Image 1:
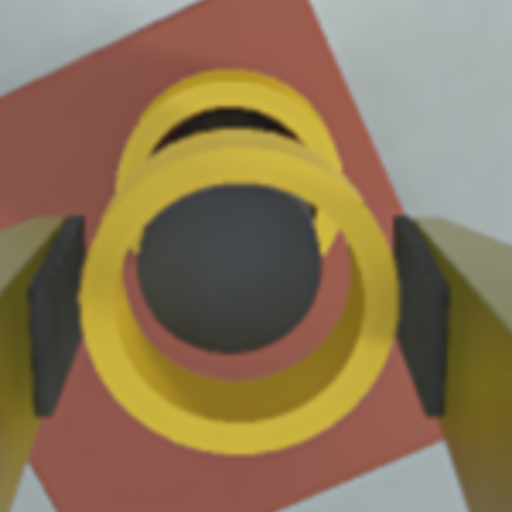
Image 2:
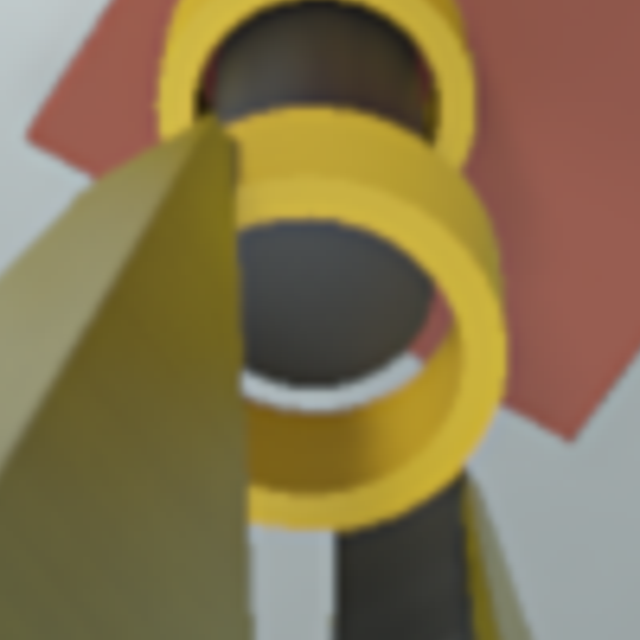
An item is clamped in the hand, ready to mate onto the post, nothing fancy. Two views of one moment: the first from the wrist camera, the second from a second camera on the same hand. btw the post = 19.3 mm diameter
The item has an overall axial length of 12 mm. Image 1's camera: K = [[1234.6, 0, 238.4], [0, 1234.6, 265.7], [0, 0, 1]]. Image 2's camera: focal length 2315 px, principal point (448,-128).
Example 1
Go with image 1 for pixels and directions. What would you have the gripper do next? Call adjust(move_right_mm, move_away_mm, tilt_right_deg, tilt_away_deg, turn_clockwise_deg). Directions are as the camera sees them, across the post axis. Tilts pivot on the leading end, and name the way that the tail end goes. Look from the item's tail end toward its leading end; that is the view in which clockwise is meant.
adjust(-0.7, -0.4, -1, 2, 0)
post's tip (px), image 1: (229,266)
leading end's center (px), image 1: (236,272)
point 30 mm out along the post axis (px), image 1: (228,369)
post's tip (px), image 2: (314,284)
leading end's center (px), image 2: (313,279)
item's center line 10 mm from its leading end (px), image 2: (307,342)
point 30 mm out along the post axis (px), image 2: (311,498)
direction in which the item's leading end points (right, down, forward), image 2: [-0.01, -0.31, 0.95]
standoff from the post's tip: 1 mm
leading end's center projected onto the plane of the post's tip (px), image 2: (314,274)
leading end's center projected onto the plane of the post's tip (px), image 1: (236,270)

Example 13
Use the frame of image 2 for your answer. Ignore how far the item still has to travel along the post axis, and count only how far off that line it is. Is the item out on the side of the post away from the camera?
No

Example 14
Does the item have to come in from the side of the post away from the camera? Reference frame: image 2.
No
